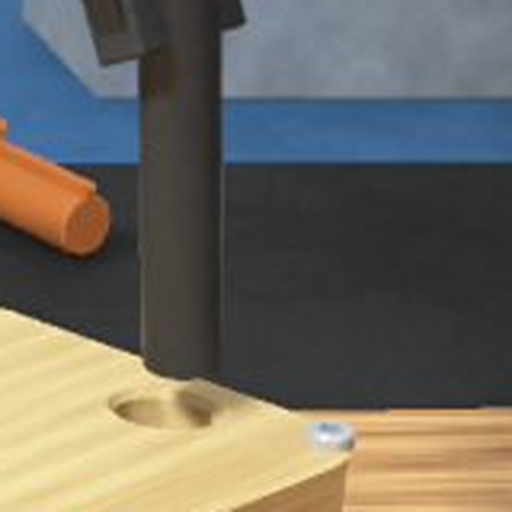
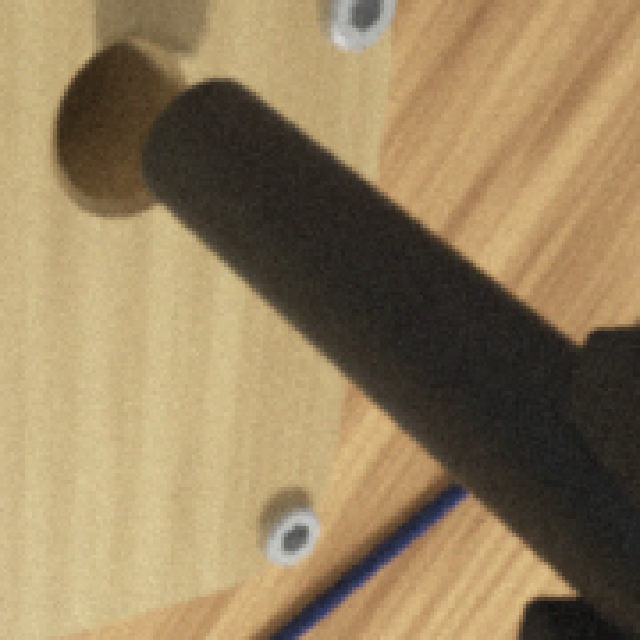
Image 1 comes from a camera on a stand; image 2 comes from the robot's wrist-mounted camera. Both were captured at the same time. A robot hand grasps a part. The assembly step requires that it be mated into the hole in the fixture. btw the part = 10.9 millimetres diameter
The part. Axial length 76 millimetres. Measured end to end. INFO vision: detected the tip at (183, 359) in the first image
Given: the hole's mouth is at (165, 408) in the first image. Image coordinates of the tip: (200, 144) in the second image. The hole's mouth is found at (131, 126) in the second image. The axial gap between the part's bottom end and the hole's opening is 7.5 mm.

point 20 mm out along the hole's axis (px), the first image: (181, 267)
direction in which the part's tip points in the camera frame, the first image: [0.06, 0.86, 0.51]
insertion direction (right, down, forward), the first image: [-0.07, 0.93, 0.37]
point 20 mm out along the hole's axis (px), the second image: (272, 192)
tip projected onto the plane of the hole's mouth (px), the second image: (151, 121)
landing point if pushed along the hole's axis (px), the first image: (177, 412)
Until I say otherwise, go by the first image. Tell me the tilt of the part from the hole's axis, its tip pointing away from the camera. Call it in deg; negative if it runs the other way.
10
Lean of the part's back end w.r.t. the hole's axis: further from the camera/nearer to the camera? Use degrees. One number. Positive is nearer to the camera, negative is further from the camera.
10
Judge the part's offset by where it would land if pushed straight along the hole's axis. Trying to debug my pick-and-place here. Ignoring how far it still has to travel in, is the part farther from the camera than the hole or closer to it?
Closer
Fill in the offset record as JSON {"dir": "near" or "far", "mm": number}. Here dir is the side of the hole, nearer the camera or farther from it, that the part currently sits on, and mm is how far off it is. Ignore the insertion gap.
{"dir": "near", "mm": 1.0}
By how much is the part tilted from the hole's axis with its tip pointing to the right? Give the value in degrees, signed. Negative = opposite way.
6
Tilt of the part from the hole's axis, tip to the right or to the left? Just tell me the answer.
right
